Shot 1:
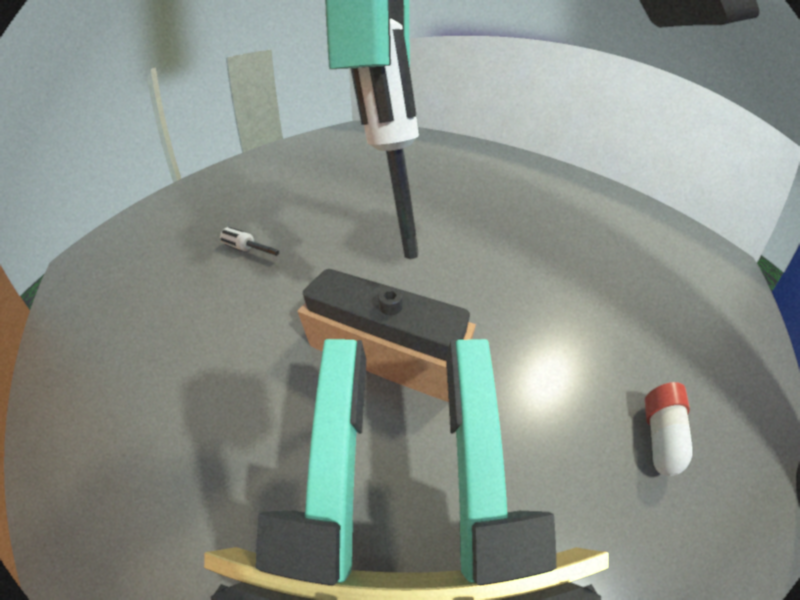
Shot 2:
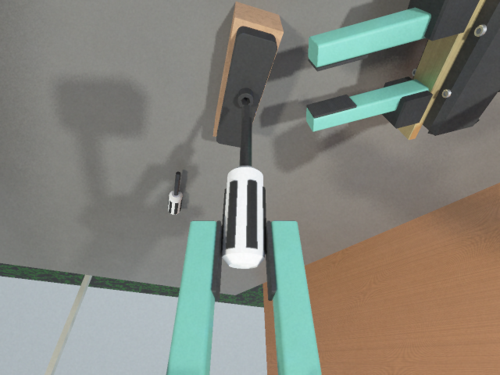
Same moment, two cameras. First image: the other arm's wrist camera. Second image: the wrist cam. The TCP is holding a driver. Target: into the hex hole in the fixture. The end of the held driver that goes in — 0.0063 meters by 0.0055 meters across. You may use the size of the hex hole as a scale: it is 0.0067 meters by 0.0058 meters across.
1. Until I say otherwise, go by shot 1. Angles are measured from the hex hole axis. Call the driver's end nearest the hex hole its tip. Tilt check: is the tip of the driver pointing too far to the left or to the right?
right
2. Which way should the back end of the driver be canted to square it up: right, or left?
It should be canted right.
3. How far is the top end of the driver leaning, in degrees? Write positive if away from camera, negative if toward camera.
+3°
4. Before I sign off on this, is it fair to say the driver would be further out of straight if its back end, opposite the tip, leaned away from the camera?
Yes
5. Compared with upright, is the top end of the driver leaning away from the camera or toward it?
away
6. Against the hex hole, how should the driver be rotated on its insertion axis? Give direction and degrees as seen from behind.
Clockwise 14°
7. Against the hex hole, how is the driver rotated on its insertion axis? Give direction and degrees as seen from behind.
Anticlockwise 14°
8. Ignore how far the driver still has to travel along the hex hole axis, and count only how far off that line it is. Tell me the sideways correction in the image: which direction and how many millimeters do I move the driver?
Left, 10.0 mm
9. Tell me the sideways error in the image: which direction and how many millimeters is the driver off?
Right, 10.0 mm
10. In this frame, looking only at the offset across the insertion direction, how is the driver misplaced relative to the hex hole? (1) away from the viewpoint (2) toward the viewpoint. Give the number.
2
